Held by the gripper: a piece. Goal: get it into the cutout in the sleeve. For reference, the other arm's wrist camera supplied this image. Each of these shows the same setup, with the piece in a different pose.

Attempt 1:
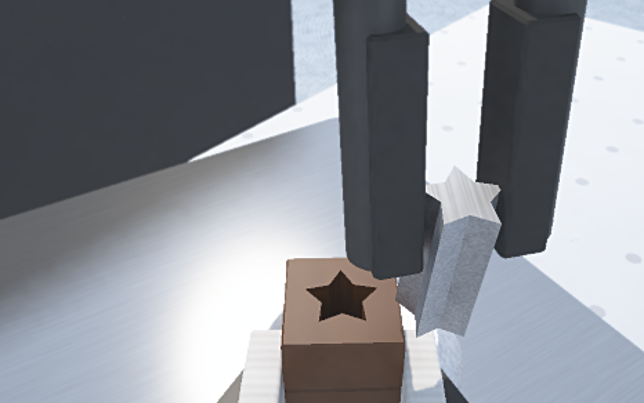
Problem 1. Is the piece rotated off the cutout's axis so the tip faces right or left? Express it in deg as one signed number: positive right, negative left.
-4.0
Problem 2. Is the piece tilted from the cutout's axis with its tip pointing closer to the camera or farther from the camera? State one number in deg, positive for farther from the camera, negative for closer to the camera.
5.7
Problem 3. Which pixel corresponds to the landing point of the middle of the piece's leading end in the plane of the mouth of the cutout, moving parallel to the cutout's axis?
(432, 320)

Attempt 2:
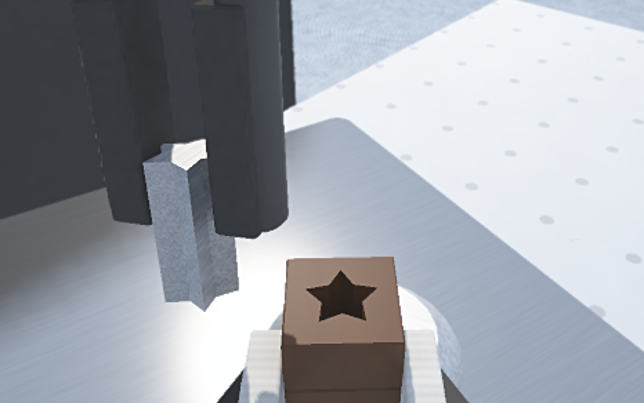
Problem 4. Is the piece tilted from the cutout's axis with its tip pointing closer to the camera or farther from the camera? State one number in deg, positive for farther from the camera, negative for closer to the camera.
-9.8
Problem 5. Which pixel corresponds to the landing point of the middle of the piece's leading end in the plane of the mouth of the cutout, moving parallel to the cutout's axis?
(203, 294)

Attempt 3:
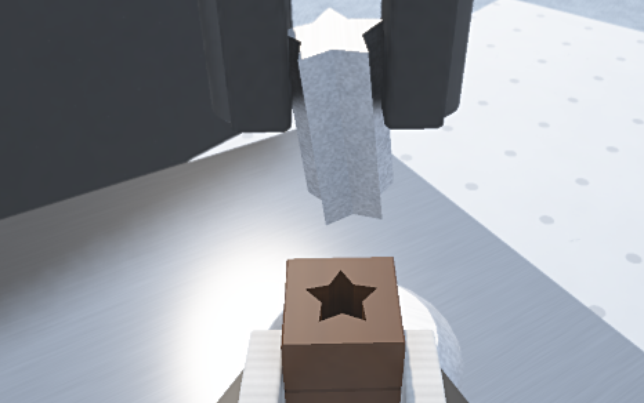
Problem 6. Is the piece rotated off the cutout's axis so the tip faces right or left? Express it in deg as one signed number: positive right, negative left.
5.9
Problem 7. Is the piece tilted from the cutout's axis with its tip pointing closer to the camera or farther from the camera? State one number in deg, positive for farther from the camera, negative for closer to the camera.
5.3
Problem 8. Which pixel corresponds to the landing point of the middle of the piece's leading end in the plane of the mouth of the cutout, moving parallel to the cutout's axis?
(349, 319)

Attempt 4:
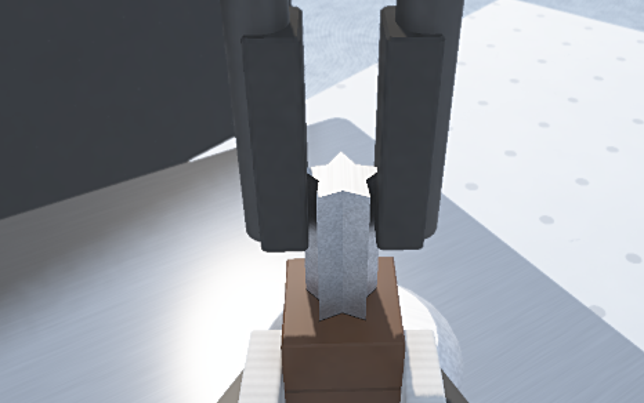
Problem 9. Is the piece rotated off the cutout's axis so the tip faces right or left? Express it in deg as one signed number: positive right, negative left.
0.0
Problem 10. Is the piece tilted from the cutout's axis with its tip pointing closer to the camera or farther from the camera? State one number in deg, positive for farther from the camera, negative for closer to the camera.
0.0
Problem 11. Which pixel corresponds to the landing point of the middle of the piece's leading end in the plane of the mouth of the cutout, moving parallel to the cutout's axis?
(341, 297)
